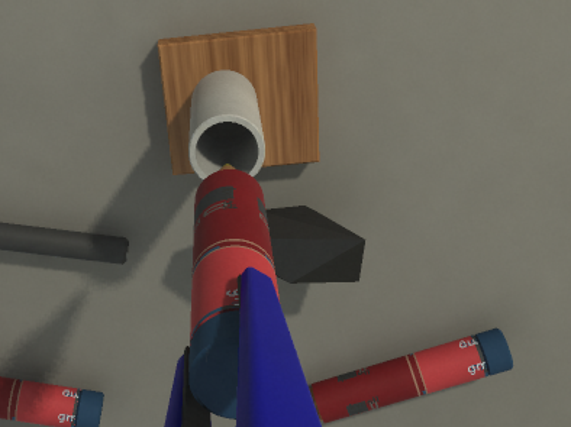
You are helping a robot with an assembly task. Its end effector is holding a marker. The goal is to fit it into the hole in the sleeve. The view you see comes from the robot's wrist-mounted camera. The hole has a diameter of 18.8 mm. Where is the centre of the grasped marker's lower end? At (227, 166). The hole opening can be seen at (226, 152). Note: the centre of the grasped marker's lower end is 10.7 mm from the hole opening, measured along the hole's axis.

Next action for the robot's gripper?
It's lined up and straight, so slide it straight in.
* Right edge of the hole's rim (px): (258, 150)
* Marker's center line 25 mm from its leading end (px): (229, 201)
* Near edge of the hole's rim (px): (225, 121)
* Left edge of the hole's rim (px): (195, 154)
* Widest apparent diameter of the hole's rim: 63 px
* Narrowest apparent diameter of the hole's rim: 60 px
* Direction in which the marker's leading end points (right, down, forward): [0.03, -0.51, 0.86]
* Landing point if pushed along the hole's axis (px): (226, 153)
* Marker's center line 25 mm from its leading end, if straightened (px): (229, 201)
